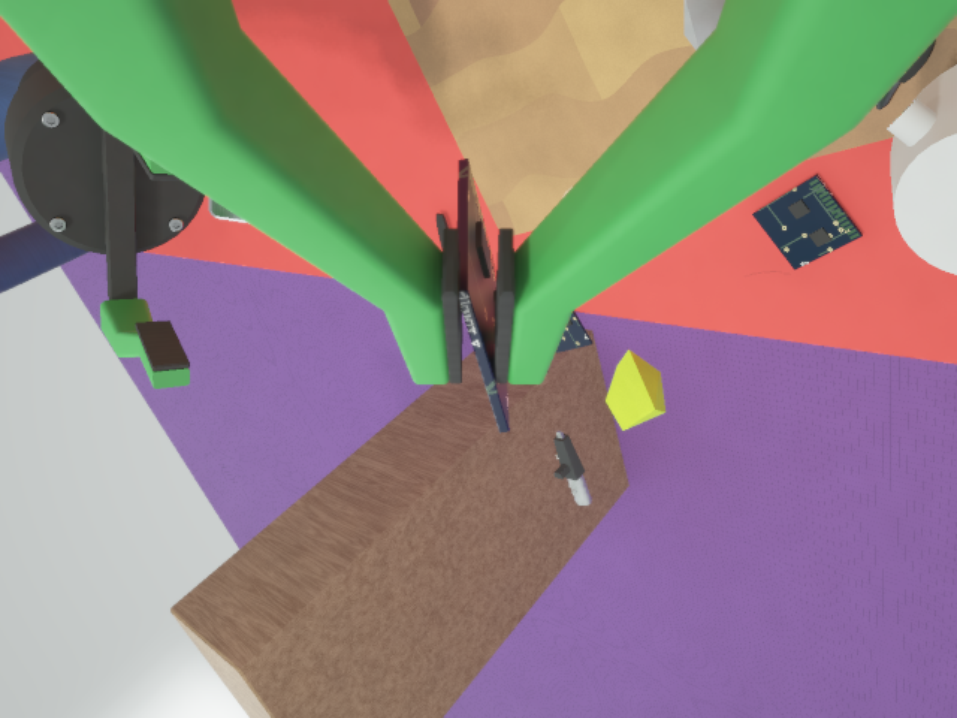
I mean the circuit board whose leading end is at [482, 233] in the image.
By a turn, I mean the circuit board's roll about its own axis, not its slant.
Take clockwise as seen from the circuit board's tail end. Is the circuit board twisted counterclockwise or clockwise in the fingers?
Counterclockwise
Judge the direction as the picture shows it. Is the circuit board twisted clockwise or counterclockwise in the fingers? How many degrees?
12 deg counterclockwise
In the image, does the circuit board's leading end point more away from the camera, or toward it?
Away
